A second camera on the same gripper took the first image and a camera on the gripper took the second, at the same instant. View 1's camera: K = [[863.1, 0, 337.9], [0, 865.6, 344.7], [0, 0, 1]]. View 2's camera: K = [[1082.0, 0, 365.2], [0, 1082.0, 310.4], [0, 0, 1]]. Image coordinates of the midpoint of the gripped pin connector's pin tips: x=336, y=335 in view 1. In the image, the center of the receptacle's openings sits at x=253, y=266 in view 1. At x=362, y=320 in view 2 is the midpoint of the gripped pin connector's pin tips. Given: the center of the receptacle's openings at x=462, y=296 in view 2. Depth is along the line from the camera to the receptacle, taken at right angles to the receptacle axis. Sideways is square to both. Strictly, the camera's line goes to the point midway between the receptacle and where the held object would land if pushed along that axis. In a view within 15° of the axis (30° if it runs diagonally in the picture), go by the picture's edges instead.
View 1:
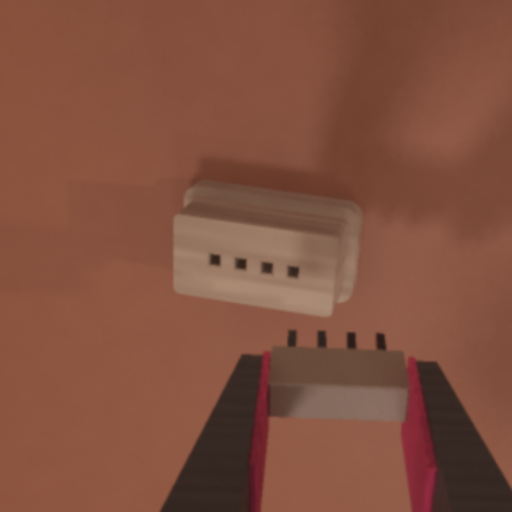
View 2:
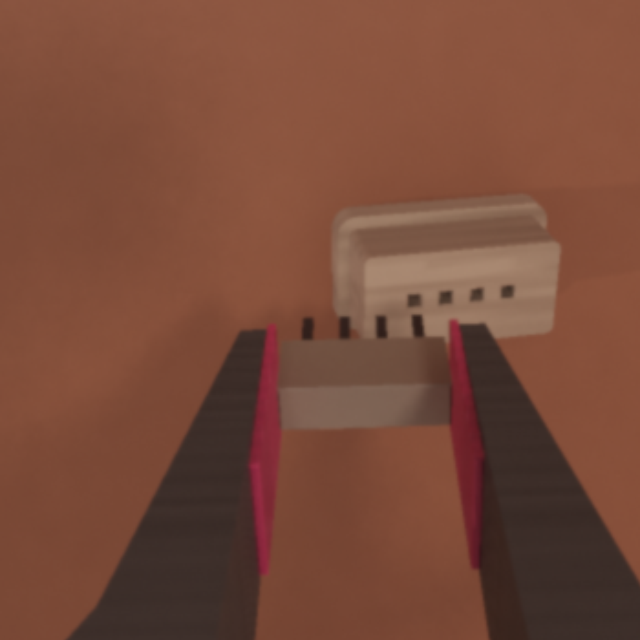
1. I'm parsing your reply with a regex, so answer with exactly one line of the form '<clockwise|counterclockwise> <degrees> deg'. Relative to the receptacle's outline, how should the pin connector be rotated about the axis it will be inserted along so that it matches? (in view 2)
clockwise 1.9 deg
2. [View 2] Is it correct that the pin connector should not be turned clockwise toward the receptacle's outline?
No
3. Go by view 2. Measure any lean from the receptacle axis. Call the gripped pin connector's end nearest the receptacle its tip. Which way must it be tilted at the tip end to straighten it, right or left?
left
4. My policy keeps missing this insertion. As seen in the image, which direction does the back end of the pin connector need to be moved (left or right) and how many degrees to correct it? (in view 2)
Right, 10.4 degrees
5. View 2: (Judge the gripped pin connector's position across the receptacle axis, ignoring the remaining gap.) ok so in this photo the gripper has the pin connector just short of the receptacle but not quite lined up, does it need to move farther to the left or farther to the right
farther to the right
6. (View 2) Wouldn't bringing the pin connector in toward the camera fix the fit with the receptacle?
No
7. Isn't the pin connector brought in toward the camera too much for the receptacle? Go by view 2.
Yes
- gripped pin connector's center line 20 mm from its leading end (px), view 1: x=338, y=394
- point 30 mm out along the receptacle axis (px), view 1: x=201, y=336
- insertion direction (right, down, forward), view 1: [0.19, -0.45, 0.88]
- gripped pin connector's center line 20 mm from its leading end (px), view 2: x=364, y=397
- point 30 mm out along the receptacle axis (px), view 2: x=528, y=396
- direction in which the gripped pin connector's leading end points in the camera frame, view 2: [-0.02, -0.47, 0.88]
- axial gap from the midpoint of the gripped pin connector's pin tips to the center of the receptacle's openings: 13.2 mm
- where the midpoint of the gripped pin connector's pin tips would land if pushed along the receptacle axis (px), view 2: x=344, y=280
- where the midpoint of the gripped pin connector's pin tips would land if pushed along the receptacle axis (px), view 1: x=349, y=304
